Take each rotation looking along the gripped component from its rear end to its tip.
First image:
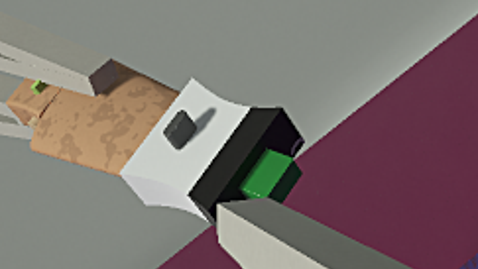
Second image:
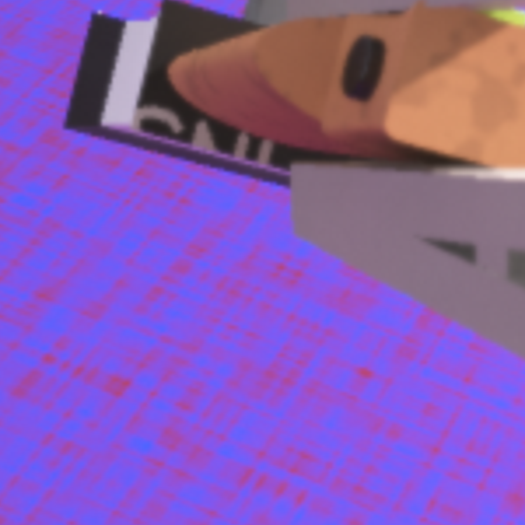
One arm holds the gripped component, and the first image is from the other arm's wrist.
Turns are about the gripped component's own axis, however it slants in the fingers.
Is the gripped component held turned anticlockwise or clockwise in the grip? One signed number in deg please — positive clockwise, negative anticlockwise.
16
